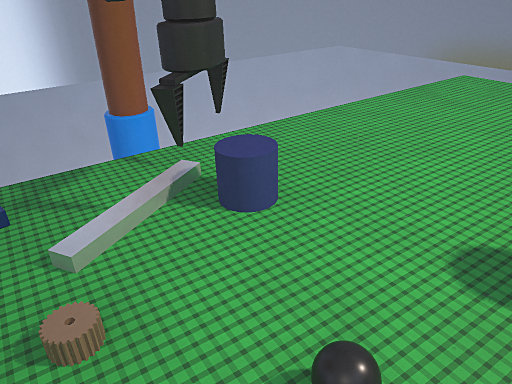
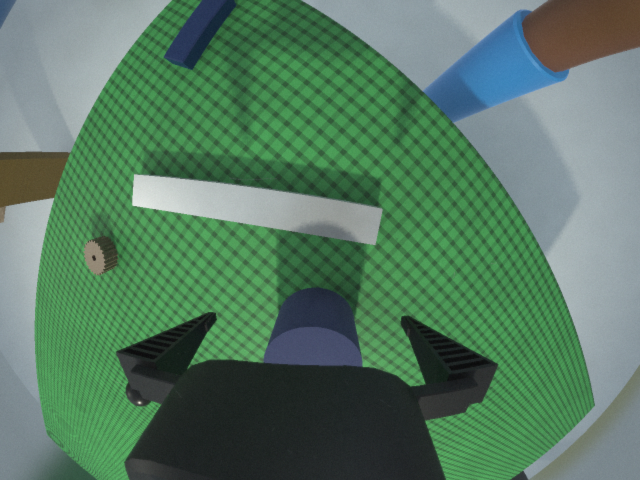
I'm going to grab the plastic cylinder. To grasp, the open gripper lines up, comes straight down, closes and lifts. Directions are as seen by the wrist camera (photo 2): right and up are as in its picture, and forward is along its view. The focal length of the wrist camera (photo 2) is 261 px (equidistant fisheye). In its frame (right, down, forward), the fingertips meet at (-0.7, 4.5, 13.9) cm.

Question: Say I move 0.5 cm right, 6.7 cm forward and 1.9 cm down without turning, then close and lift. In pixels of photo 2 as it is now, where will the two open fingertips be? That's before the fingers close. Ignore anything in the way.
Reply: (252, 315) and (380, 317)

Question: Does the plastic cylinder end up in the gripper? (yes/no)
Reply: yes

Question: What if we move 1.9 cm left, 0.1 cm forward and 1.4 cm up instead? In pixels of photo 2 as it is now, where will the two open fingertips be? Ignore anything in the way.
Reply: (187, 291) and (368, 297)

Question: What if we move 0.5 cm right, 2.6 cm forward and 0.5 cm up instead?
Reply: (237, 299) and (396, 301)
